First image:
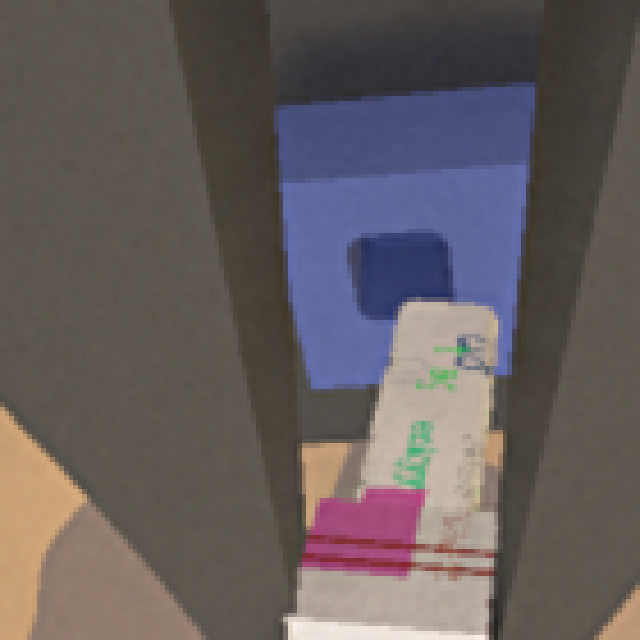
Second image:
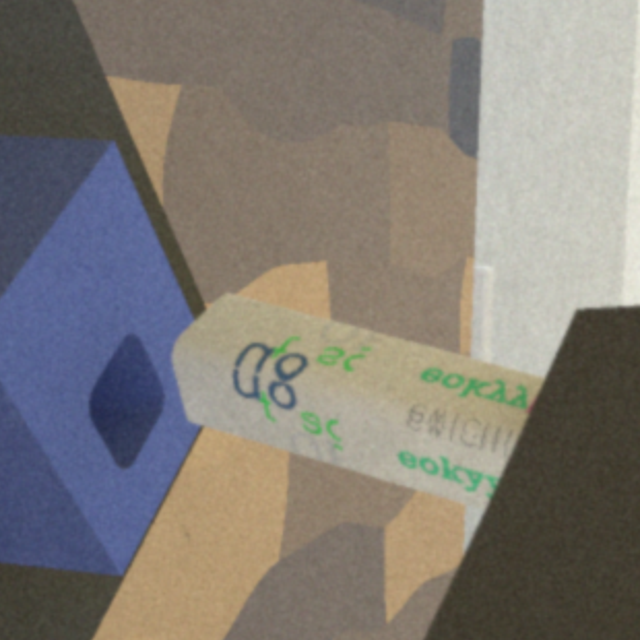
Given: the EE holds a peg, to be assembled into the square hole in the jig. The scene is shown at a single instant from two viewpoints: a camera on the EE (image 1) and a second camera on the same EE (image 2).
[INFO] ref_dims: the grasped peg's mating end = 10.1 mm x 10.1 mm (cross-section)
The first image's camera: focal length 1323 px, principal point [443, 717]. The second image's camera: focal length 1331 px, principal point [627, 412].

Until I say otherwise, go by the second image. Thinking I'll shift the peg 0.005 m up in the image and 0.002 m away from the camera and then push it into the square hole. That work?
Not yet. That move goes the wrong way. Tilt the peg's rear end 10 degrees up in the image and 5 degrees away from the camera, pivoting on its tip. Roll it 8 degrees counterclockwise, as seen from its rear end. Move the peg 0.005 m down in the image and 0.002 m away from the camera. Then slide it straight in.
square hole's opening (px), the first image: [401, 277]
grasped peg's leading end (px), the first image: [446, 348]
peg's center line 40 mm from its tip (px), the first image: [403, 592]
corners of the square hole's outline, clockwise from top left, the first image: [343, 237], [447, 228], [456, 315], [359, 322]
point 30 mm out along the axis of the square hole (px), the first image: [391, 477]
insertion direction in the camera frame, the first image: [0.01, -0.81, 0.58]
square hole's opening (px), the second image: [128, 401]
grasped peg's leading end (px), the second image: [211, 357]
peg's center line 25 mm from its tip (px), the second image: [451, 425]
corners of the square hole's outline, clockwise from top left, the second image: [132, 323], [169, 398], [124, 479], [82, 404]
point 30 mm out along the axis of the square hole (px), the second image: [424, 427]
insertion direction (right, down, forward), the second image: [-0.98, -0.08, 0.18]
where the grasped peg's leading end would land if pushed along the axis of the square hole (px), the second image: [121, 350]
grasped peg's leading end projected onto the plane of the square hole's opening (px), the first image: [447, 292]
